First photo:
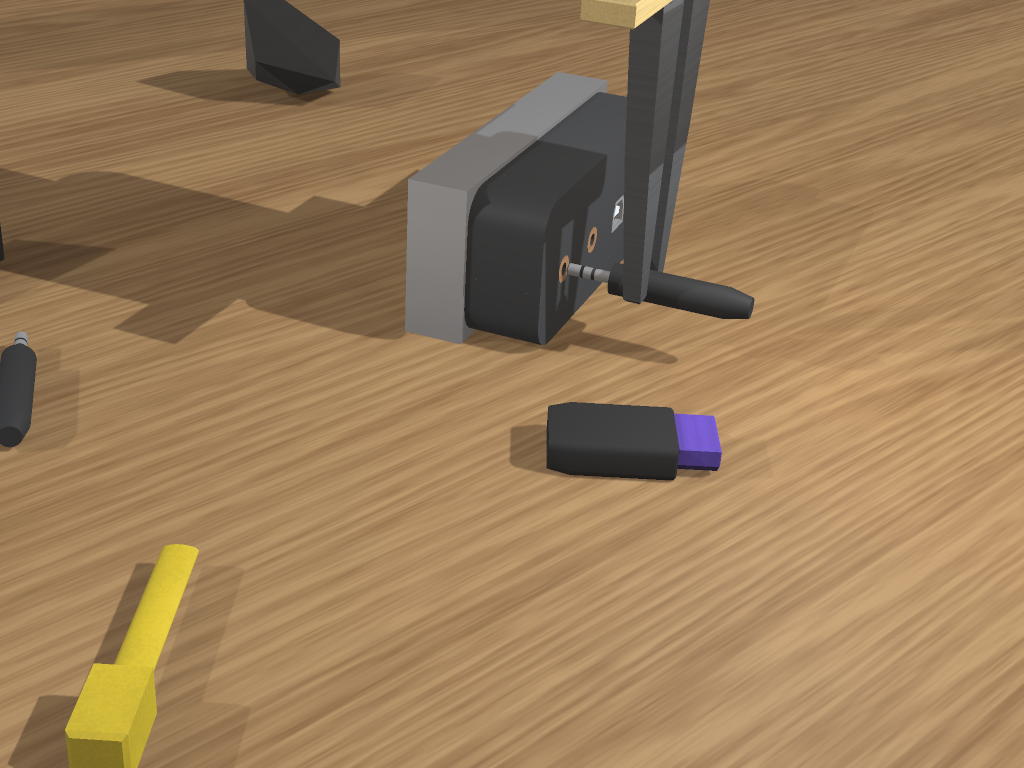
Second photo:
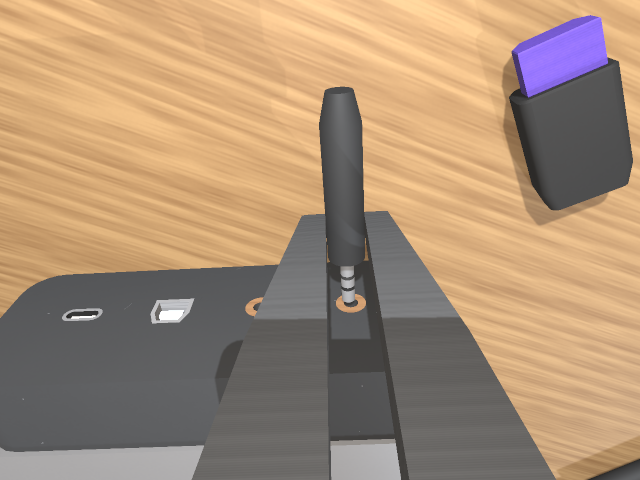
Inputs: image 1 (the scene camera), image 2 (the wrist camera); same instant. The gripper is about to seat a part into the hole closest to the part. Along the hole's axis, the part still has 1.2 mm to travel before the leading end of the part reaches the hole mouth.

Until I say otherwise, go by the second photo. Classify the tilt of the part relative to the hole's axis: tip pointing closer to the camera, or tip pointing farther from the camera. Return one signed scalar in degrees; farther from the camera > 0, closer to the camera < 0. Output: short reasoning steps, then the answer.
Tip at (348, 299)
50 mm back along its center line: (340, 116)
If it were straight, that would be at (342, 116)
The difference has a component of 0.0 px farther from the camera
At about 1.34 px/mm, that's 0.0 / 1.34 = 0.0 mm
Its rear end leans asin(0.0 / 50) = 0° that way
So: 0

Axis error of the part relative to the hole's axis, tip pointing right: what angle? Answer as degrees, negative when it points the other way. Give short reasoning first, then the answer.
Tip at (348, 299)
50 mm back along its center line: (340, 116)
If it were straight, that would be at (342, 116)
The difference has a component of 2.1 px left
At about 4.61 px/mm, that's 2.1 / 4.61 = 0.5 mm
Its rear end leans asin(0.5 / 50) = 1° that way, so its tip points right
So: +1
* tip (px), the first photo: (568, 268)
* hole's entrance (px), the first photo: (563, 269)
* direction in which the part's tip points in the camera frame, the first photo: [-0.92, -0.22, 0.31]
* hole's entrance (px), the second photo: (350, 302)
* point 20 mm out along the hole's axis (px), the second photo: (348, 239)
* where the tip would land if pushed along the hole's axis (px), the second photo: (348, 303)
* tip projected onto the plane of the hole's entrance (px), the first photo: (564, 267)
